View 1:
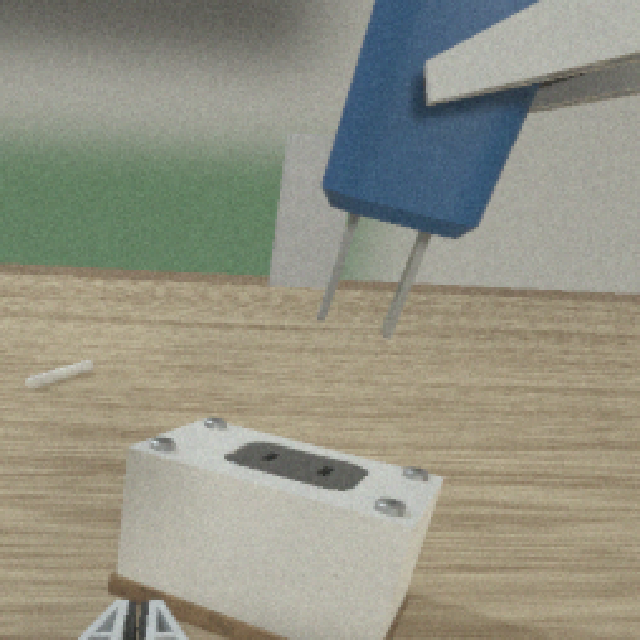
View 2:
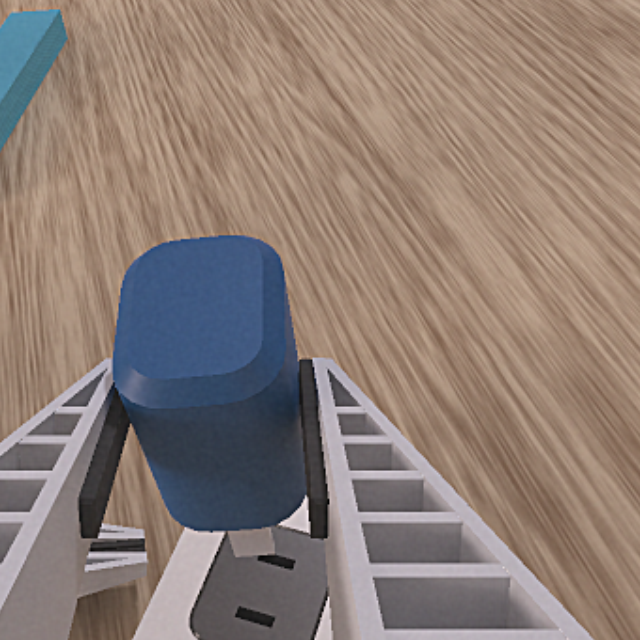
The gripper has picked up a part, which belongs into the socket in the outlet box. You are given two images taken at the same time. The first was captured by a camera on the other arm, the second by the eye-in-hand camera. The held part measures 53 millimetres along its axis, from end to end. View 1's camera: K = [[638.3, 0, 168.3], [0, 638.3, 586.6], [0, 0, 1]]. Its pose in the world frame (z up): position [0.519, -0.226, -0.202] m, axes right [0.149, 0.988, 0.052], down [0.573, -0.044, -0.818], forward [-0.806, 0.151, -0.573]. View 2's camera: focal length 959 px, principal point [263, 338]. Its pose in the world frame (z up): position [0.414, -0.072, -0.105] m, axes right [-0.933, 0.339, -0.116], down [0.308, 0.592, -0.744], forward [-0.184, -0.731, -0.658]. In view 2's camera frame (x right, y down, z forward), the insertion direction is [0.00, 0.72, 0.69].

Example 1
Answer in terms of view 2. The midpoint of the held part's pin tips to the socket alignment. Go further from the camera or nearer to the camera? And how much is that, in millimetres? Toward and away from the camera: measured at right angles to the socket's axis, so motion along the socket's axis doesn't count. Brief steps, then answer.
View 2: tip at [255, 516], socket at [266, 587]
View 1: tip at [352, 326], socket at [297, 463]
Let g be the gap along the axis, d the offset away from view 2's camera, and s the offset to the right in view 2
s ≈ -1.8 mm
In view 2 it looks 11.2 mm out along the axis: 0.53 g + 0.85 d + 0.01 s = 11.2
In view 1 it looks 27.3 mm out along the axis: 0.96 g - 0.01 d + 0.28 s = 27.3
Solving: g = 28.9 mm, d = -4.8 mm
So: further, 4.8 mm
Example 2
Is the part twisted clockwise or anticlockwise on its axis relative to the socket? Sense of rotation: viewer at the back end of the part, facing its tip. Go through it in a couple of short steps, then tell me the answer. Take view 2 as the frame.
Across its tip, its midline runs from [236, 518] to [274, 515]
Matched to the socket, that would run from [237, 512] to [273, 520]
So it's rolled about 18° anticlockwise
So: anticlockwise
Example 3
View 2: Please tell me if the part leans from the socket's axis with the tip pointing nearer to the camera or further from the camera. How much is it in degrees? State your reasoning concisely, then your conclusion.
If it were straight, the part would be seen about 36° from end-on
It's seen about 30° from end-on
Its back end leans 36 - 30 = 6° nearer to the camera, so its tip points further from the camera
So: further, 6 degrees
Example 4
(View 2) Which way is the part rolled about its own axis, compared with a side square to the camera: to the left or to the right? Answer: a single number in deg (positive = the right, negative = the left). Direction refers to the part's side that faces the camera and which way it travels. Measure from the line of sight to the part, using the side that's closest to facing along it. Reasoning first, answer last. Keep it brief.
Across its tip, its midline runs from [236, 518] to [274, 515]
Square to the camera, that would run from [236, 522] to [274, 511]
So it's rolled about 14° to the left
So: -14
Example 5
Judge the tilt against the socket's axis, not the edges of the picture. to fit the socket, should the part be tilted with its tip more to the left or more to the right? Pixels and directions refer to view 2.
left
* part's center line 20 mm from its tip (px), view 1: [395, 209]
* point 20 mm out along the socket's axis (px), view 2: [266, 524]
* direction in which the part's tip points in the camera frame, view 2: [0.13, 0.63, 0.76]
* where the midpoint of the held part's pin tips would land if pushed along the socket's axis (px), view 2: [256, 610]
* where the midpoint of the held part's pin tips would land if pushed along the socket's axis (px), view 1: [319, 469]
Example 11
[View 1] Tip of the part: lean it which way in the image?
Right
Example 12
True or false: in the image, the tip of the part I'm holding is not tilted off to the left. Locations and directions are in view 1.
False
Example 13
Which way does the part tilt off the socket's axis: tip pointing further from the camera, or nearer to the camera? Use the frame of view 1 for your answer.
further
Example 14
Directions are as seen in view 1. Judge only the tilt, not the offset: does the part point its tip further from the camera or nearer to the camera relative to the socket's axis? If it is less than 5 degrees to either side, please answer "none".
further
